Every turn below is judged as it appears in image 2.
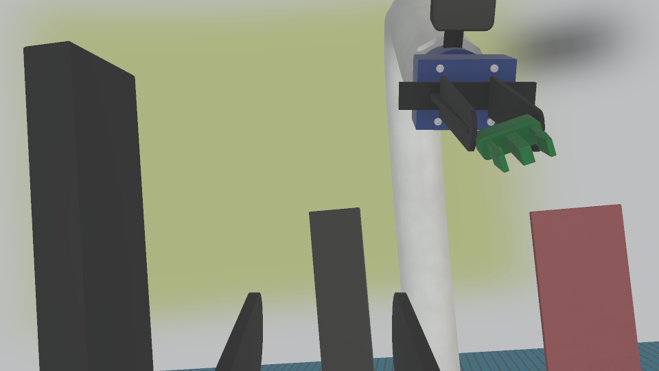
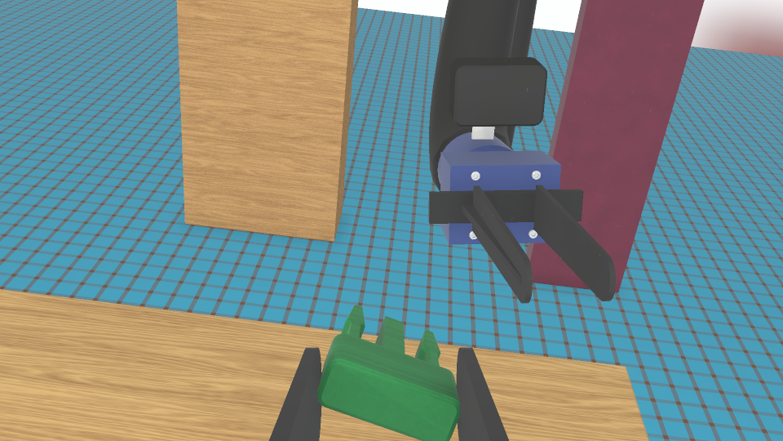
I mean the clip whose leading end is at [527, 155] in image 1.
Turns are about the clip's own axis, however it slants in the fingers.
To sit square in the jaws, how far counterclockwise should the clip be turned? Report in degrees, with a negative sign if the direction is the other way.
20
